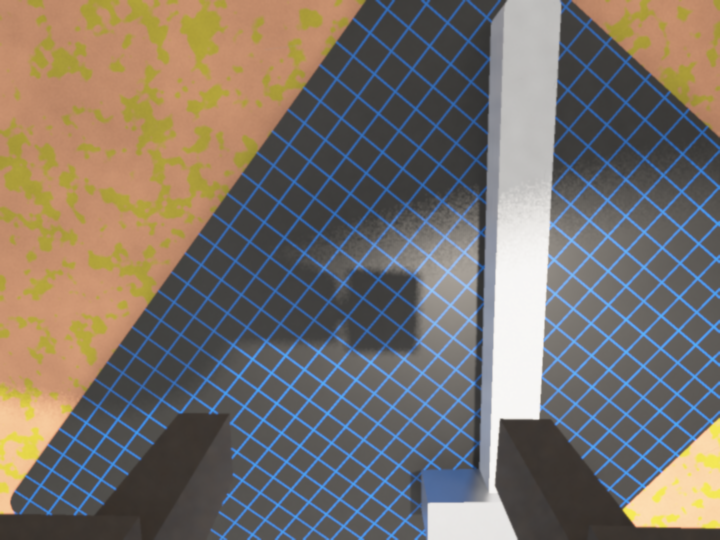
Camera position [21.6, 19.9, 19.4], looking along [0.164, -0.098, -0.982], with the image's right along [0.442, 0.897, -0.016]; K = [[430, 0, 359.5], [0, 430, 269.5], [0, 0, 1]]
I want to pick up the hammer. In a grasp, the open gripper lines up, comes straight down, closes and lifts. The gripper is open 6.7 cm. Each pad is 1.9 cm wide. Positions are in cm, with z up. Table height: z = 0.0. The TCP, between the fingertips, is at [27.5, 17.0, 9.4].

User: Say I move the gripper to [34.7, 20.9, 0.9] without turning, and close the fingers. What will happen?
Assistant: It's held firmly, and lifts cleanly.
